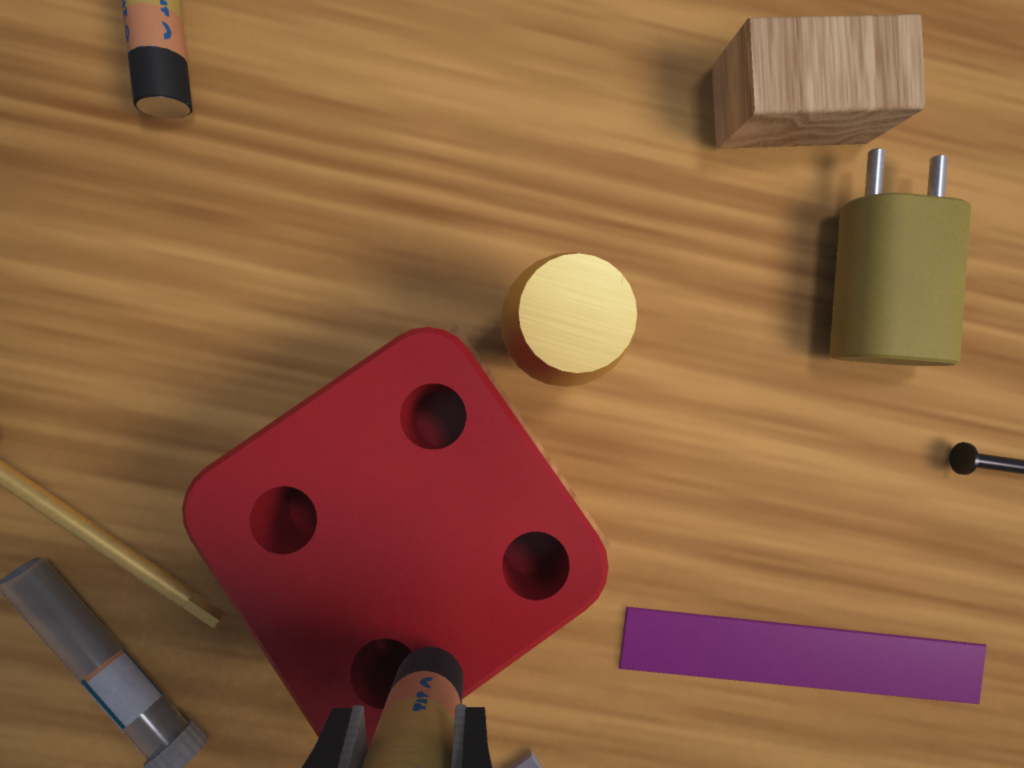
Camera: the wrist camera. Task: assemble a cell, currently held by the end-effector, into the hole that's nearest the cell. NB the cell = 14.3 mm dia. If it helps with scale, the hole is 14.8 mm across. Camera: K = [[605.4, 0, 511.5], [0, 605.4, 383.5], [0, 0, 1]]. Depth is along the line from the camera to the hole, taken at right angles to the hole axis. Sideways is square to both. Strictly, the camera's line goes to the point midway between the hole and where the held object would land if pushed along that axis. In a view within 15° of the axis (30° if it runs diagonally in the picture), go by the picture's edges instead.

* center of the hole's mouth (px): (384, 673)
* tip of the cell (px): (430, 681)
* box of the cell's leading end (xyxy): [396, 646, 463, 716]
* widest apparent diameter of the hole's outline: 71 px
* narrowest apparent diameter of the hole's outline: 68 px
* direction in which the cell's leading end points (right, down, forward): [-0.04, 0.07, 1.00]
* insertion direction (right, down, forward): [-0.01, 0.08, 1.00]
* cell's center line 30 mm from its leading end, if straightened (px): (406, 757)
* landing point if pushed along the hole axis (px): (431, 676)
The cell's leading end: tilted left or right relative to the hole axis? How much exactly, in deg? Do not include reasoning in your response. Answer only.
left, 2°
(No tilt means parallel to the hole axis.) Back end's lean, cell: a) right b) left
a
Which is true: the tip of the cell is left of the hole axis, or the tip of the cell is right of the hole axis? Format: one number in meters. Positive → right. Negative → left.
0.010
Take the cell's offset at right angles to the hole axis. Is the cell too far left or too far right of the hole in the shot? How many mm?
Right, 10 mm
